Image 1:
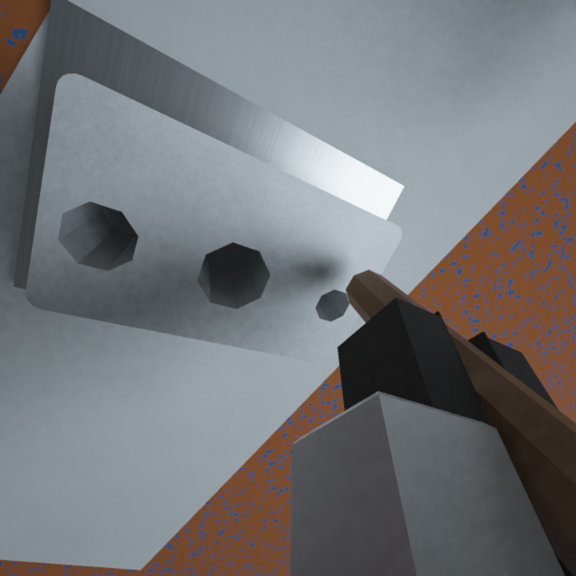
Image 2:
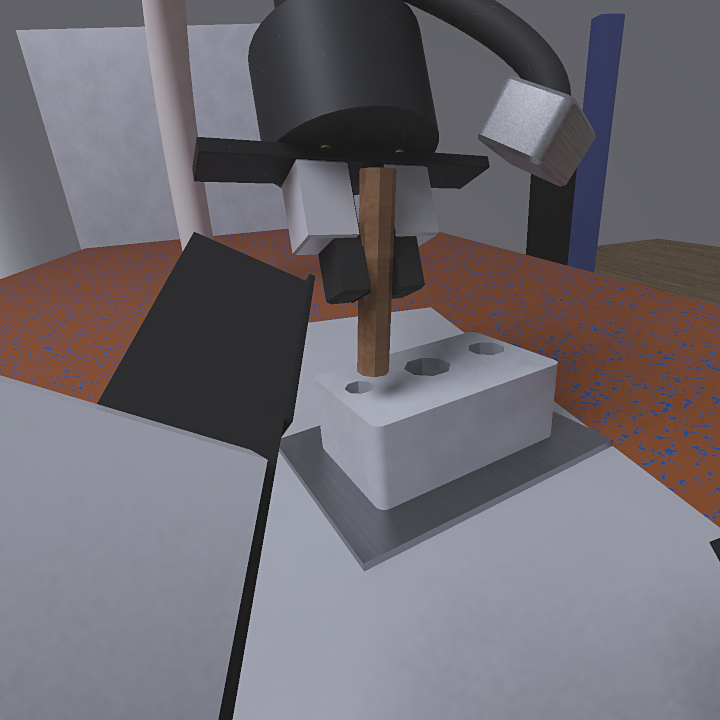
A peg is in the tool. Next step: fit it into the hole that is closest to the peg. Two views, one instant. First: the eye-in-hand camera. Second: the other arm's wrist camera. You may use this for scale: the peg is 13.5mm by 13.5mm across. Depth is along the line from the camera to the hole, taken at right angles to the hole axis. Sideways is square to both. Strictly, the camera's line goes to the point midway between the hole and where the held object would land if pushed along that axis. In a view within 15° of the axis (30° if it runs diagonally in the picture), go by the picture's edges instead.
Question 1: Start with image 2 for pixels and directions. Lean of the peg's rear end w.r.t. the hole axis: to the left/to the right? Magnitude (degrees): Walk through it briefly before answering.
Tip at (373, 371)
50 mm back along its center line: (375, 260)
If it were straight, that would be at (365, 261)
The difference has a component of 10.6 px to the right
At about 2.4 px/mm, that's 10.6 / 2.4 = 4.4 mm
Its rear end leans asin(4.4 / 50) = 5° that way, so its tip points to the left
Answer: Right, 5°
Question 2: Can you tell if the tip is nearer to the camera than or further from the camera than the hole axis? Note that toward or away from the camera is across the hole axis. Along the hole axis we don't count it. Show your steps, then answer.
Image 2: tip at (373, 371), hole at (359, 387)
Image 1: tip at (365, 289), hole at (332, 306)
Let g be the gap along the axis, d the offset away from image 2's camera, and s the offset to the right in image 2
s ≈ 7.0 mm
In image 2 it looks 6.7 mm out along the axis: 0.9 g + 0.43 d - 0.01 s = 6.7
In image 1 it looks 12.4 mm across the axis (right is positive): -1.0 d - 0.02 s = 12.4
Solving: g = 13.5 mm, d = -12.5 mm
Answer: Nearer
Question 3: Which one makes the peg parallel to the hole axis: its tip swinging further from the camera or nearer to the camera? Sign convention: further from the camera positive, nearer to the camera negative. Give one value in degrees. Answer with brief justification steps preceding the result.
If it were straight, the peg would be seen about 66° from end-on
It's seen about 69° from end-on
Its rear end leans 69 - 66 = 3° further from the camera, so its tip points nearer to the camera
Answer: 3
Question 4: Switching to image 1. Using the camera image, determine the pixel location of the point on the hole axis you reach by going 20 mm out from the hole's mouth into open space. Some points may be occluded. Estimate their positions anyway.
(355, 333)
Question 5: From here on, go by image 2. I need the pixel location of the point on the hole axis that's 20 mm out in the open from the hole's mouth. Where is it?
(356, 349)
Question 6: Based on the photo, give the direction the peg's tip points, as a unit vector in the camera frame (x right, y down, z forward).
[-0.01, 0.94, 0.33]
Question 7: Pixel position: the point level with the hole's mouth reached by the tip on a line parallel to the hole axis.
(374, 397)
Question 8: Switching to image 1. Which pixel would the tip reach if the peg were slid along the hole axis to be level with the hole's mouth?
(348, 274)
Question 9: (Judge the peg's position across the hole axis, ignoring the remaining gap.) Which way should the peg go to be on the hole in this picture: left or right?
left
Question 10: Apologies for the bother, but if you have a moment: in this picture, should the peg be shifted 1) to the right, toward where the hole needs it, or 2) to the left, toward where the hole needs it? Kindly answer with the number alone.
2
